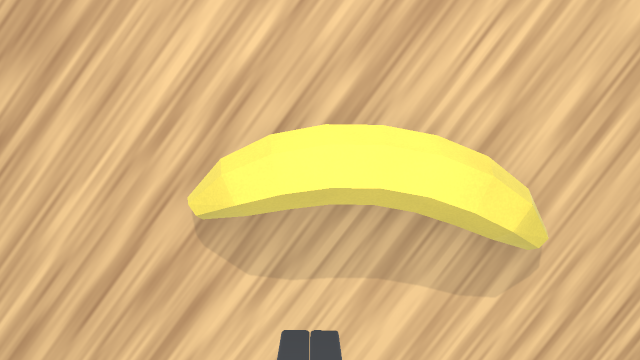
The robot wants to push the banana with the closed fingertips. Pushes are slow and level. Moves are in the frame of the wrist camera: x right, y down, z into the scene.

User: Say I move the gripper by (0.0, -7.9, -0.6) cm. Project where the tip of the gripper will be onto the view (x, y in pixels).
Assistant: (309, 113)

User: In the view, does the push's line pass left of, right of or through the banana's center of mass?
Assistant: Left of it

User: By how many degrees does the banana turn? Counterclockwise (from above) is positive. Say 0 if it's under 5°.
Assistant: -35

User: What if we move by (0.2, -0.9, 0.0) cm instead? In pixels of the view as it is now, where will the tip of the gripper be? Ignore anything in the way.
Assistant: (316, 313)
